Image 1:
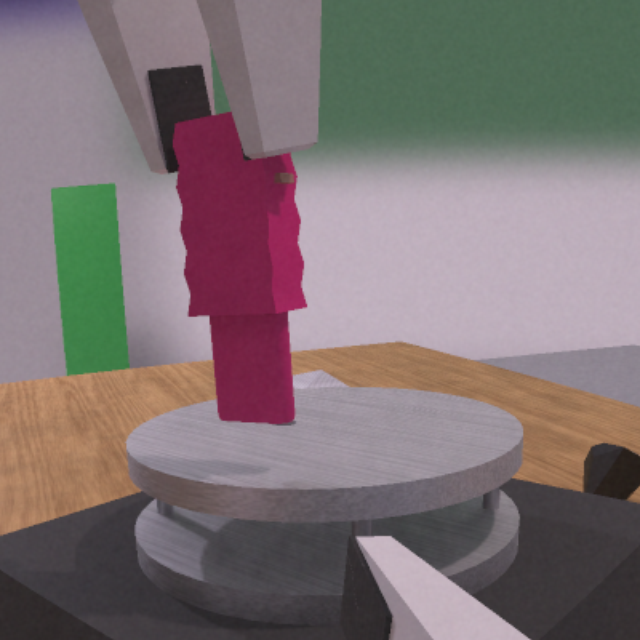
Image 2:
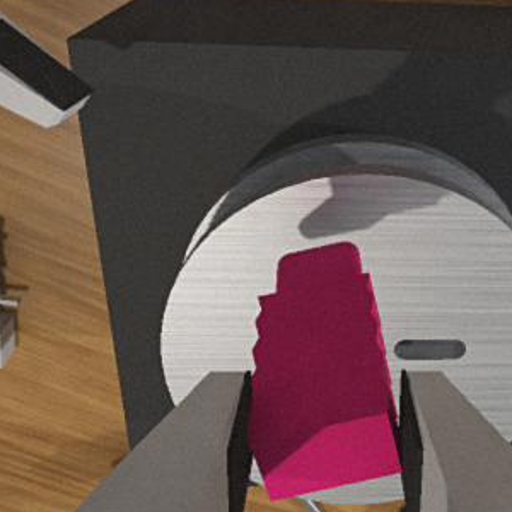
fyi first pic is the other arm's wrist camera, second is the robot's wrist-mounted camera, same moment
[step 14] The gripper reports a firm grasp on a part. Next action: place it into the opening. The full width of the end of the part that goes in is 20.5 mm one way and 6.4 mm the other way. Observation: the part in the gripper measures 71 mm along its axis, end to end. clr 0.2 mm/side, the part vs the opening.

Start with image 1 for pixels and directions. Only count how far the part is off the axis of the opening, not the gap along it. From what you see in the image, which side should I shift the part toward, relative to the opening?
The right
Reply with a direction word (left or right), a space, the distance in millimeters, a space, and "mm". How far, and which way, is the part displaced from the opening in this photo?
left 3 mm
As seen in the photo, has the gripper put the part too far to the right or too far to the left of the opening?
It has put it too far to the left.
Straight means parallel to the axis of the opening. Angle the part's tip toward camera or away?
away
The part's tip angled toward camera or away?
toward
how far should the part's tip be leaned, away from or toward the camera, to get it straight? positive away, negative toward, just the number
+2°
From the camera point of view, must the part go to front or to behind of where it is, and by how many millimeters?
To behind, 47 mm
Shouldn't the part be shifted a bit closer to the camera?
No
